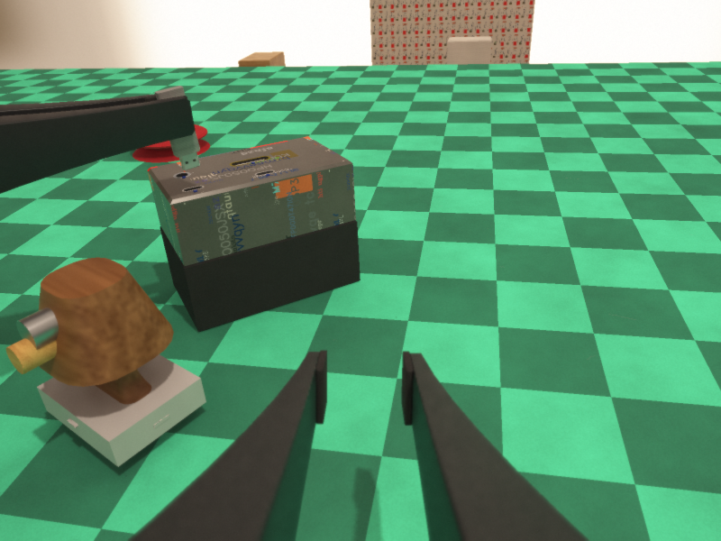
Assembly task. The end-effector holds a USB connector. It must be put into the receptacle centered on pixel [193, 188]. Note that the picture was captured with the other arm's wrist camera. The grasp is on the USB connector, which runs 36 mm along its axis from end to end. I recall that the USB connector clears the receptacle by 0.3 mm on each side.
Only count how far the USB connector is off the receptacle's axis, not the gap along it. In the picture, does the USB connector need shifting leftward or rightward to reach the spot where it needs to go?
It needs shifting leftward.
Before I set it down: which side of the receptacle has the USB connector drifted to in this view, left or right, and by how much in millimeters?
Right, 1 millimeter
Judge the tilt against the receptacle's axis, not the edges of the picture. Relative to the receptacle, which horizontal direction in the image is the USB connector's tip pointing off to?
Right
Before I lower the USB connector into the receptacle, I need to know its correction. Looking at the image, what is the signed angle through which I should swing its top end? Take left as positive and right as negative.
-5°
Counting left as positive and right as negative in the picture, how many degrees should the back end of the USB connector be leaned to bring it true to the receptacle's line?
-5°
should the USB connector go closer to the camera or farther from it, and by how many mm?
farther from the camera, 8 mm
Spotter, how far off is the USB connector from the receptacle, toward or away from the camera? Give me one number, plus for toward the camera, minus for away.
+8 mm
